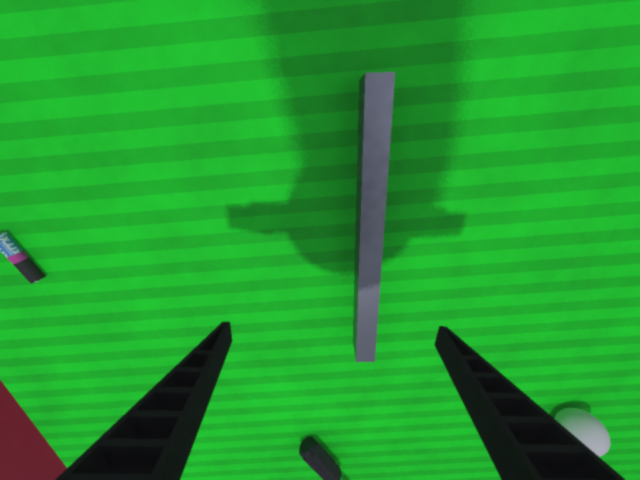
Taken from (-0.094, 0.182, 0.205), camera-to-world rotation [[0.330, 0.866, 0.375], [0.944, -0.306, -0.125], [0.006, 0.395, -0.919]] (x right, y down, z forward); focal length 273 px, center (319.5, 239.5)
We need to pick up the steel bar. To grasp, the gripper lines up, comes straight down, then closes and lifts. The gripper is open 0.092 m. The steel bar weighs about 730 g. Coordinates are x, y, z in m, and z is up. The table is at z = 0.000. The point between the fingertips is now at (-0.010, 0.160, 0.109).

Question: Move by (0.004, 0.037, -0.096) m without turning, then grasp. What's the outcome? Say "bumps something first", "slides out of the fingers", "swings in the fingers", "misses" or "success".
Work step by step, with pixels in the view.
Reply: Open fingertips: (315, 232) and (436, 235)
Their height above the table: 0.012 m
Way in: clear.
The fingers overlap it by 0.013 m from their tips.
Width at the pads: 0.016 m
Once gripped, the pads press on it head-on.
Weight: about 730 g
Center of mass: (368, 242), 0.007 m horizontally from the middle of where it's gripped
The pads can hold that.
Answer: success
